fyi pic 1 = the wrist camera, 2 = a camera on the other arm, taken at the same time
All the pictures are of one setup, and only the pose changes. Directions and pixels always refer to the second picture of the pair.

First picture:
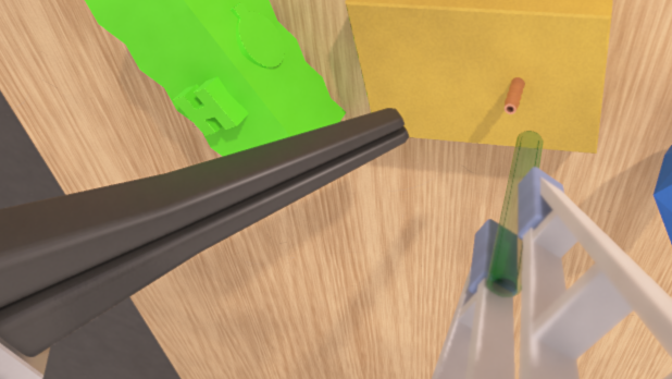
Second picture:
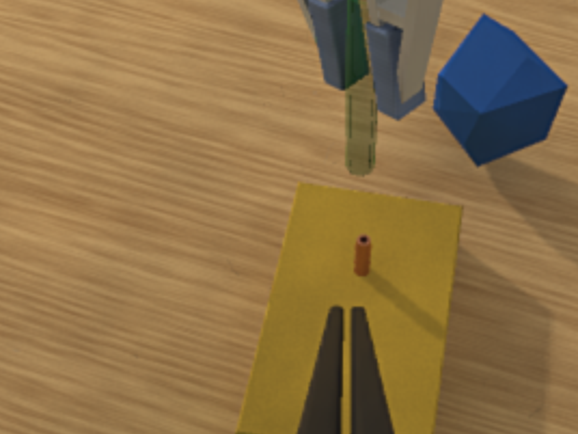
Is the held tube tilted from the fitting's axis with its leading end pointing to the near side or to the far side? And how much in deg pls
near side, 2 deg

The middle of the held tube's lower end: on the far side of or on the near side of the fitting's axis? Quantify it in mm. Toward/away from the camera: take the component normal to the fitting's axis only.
far side, 8.7 mm
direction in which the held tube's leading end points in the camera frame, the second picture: [0.00, 0.51, 0.86]

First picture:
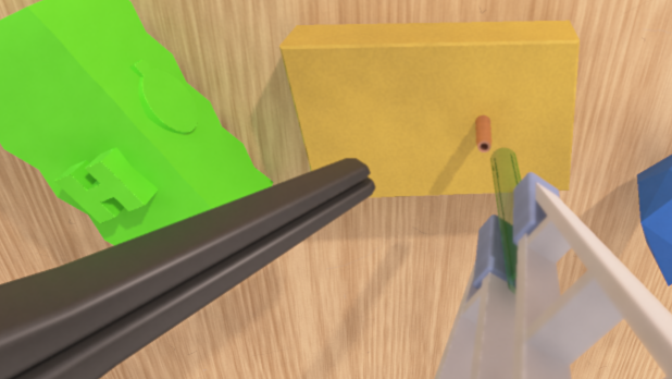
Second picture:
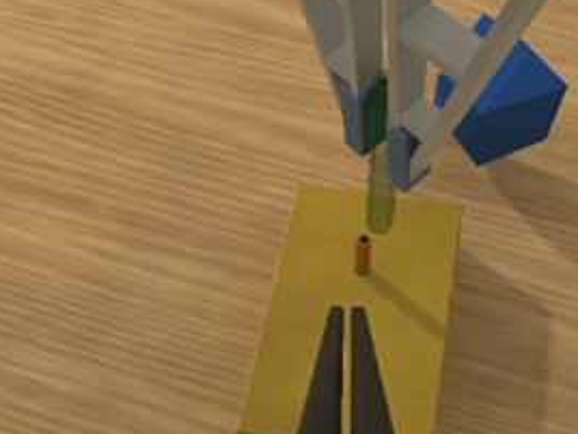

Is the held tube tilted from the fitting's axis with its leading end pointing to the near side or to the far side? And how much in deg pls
near side, 2 deg

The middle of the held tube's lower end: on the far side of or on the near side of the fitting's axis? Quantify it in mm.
far side, 4.6 mm
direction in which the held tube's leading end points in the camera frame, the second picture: [0.00, 0.51, 0.86]

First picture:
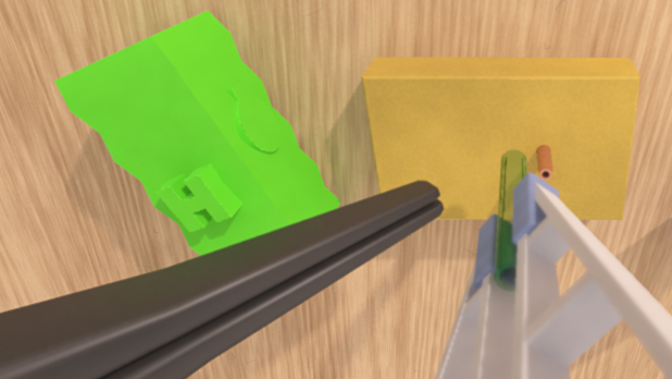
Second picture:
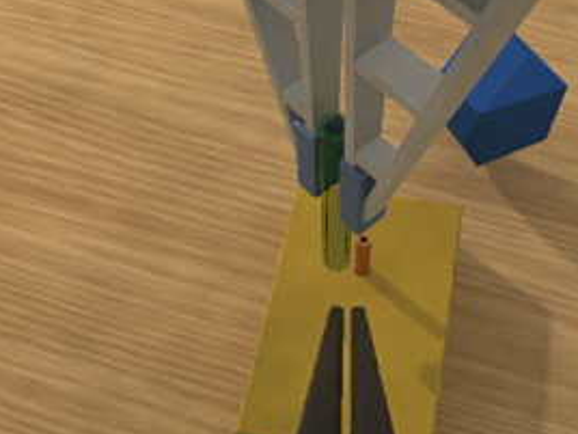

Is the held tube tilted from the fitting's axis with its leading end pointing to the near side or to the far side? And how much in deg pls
0 deg

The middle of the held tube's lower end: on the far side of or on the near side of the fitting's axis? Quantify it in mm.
near side, 7.9 mm
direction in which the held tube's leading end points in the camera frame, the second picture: [-0.01, 0.48, 0.88]

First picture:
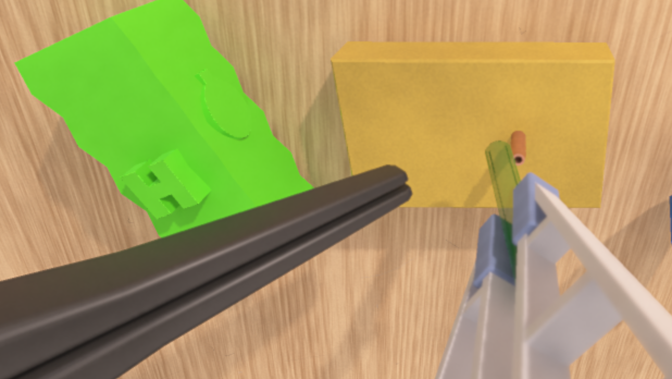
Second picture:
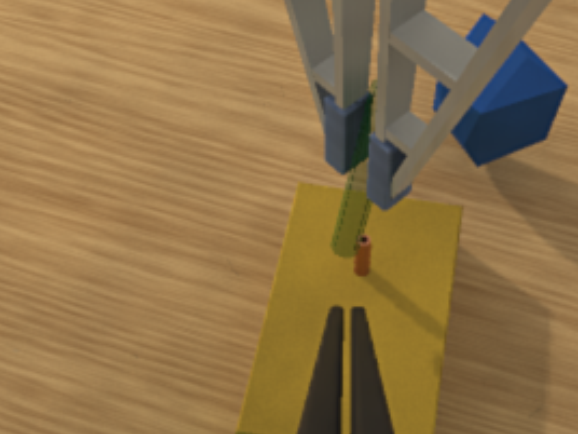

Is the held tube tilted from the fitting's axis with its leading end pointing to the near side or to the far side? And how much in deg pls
near side, 9 deg

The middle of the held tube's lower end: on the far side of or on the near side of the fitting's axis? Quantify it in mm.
near side, 4.8 mm
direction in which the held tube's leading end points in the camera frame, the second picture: [-0.18, 0.60, 0.78]

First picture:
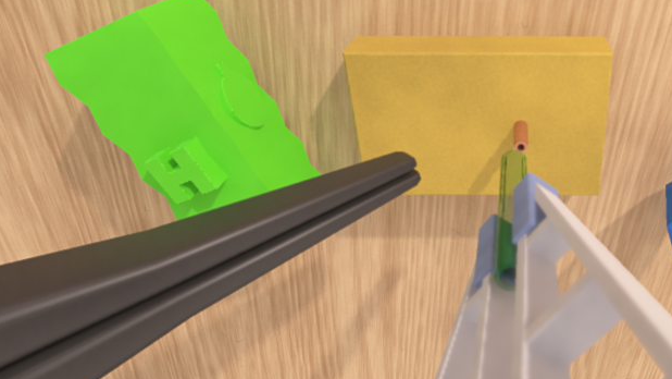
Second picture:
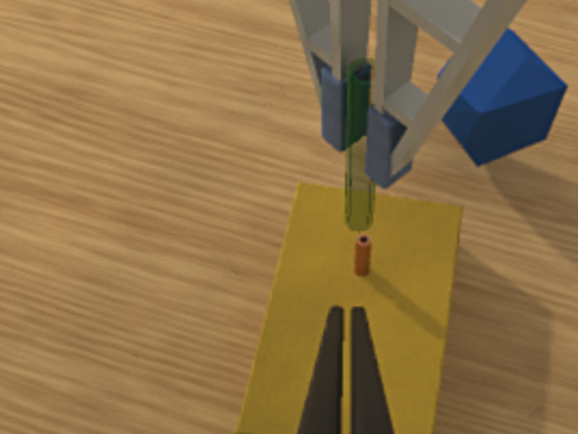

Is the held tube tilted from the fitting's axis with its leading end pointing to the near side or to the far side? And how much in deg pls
0 deg

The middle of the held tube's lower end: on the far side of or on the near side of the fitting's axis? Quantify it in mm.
near side, 1.8 mm
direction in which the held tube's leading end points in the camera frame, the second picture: [-0.01, 0.48, 0.88]
